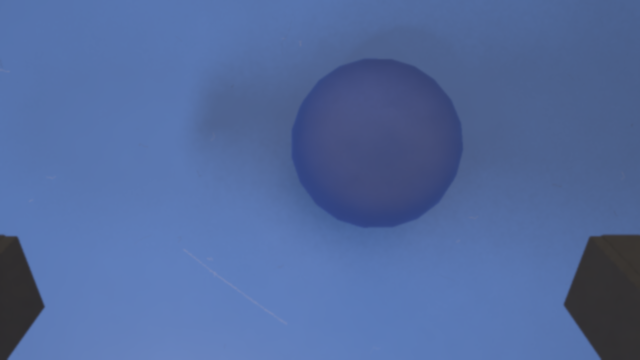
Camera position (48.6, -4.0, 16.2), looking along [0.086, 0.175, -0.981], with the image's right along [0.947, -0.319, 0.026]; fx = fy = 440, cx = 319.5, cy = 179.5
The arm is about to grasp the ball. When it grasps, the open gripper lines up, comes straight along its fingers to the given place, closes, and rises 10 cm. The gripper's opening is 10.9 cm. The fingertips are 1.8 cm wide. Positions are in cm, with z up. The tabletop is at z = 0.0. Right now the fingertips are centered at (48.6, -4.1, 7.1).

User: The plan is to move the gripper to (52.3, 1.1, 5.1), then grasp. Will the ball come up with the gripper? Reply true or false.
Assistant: false
